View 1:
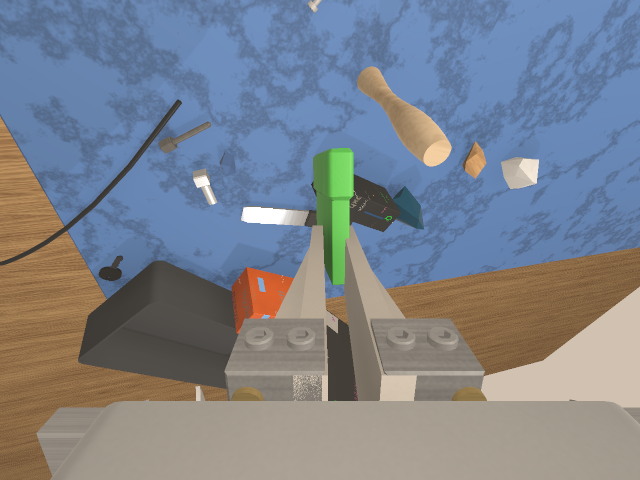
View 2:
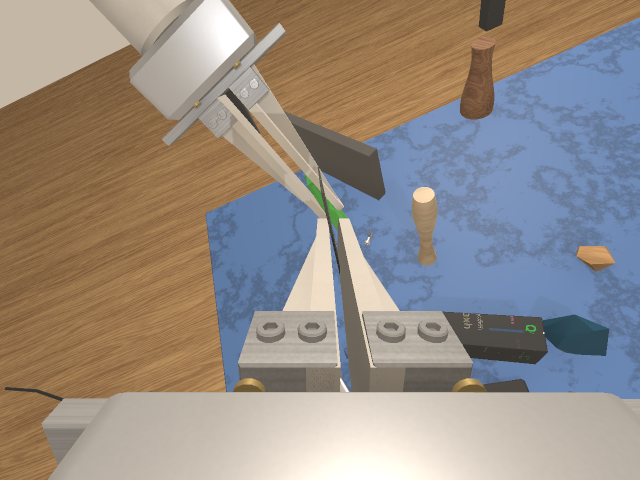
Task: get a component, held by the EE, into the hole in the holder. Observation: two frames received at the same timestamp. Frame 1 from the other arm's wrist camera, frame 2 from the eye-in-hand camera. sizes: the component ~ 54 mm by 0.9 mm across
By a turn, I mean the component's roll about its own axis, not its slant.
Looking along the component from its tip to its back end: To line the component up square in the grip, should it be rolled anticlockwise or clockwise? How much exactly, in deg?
Anticlockwise, 13°

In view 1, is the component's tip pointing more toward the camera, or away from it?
Toward
